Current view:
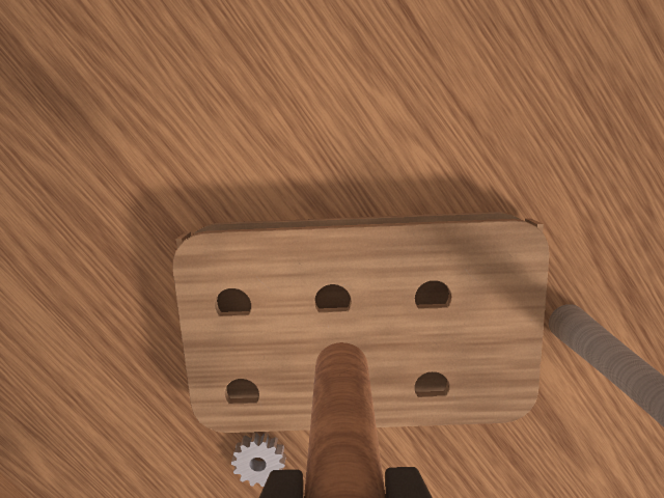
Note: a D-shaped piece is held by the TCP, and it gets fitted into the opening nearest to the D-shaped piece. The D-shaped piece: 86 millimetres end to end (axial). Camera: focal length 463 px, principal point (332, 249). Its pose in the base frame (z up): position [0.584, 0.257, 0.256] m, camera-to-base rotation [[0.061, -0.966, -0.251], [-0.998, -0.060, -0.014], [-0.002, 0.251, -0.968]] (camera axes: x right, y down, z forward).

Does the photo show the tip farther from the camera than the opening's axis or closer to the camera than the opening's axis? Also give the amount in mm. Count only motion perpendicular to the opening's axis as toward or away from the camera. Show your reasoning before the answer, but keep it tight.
Tip at (341, 365), opening at (332, 301)
Gap along the axis ≈ 79.5 mm
Pushed straight in, it lands at (338, 290)
Its miss has a component of 11.1 px closer to the camera
Scale that way ≈ 1.79 px/mm
Offset = 11.1 / 1.79 = 6.2 mm
So: Closer, 6.2 mm

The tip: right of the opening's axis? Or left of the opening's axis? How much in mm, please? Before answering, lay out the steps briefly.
Tip at (341, 365), opening at (332, 301)
Gap along the axis ≈ 79.5 mm
Pushed straight in, it lands at (338, 290)
Its miss has a component of 6.4 px right
Scale that way ≈ 1.9 px/mm
Offset = 6.4 / 1.9 = 3.4 mm
So: Right, 3.4 mm

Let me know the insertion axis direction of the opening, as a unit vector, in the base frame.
[0.00, 0.00, -1.00]

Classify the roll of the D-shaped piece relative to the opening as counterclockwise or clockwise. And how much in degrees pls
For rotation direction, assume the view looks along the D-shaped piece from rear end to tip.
Clockwise, 1°

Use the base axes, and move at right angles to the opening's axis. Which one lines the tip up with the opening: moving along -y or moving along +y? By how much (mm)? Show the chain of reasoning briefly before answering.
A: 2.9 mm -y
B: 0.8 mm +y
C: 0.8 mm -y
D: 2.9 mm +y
Move right ≈ -3.4 mm, along [0.08, -1.00, 0.00]
Move farther from the camera ≈ 6.2 mm, along [-1.00, -0.08, 0.00]
y: -3.4 × -1.0 + 6.2 × -0.08 = 2.9 mm
So: D

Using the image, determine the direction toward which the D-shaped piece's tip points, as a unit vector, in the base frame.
[0.00, -0.01, -1.00]

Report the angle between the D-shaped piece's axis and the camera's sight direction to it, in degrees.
29°

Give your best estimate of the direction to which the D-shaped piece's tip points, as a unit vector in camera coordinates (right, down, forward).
[0.01, -0.25, 0.97]

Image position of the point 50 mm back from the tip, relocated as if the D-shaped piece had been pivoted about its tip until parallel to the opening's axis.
(345, 462)

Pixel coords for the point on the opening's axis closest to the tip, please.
(332, 381)
